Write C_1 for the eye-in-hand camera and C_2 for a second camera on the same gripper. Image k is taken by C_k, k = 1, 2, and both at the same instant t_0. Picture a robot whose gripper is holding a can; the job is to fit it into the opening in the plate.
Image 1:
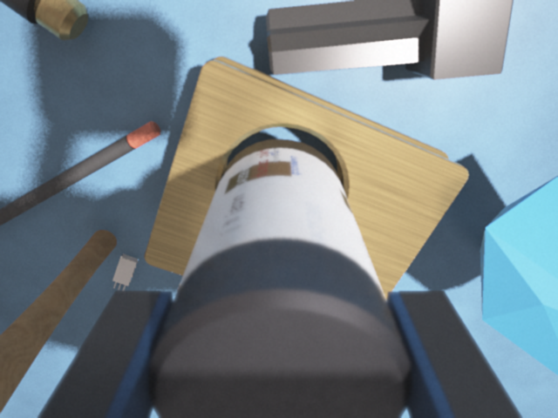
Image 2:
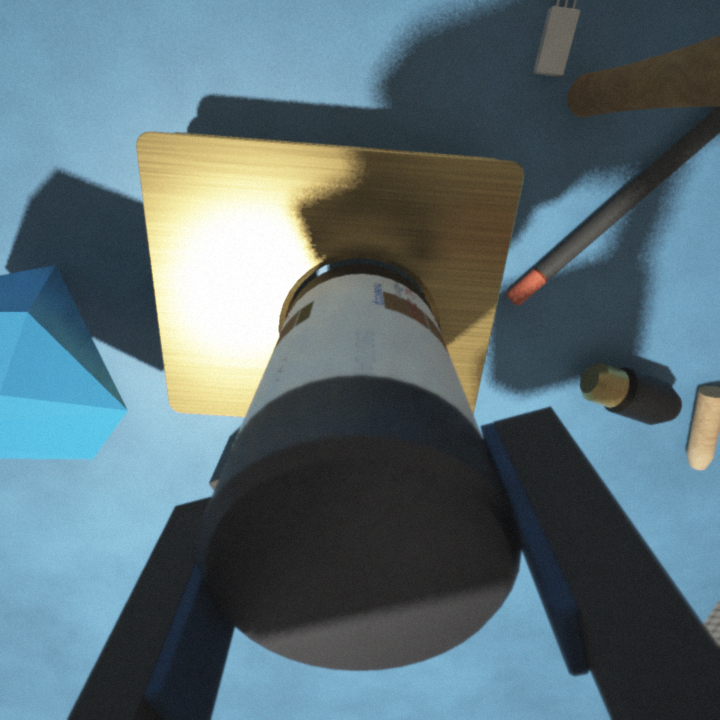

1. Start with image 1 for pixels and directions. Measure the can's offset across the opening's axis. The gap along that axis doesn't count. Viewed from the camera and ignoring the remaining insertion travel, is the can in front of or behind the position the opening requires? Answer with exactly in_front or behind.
behind
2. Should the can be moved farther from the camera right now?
No
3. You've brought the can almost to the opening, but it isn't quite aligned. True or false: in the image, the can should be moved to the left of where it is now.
False
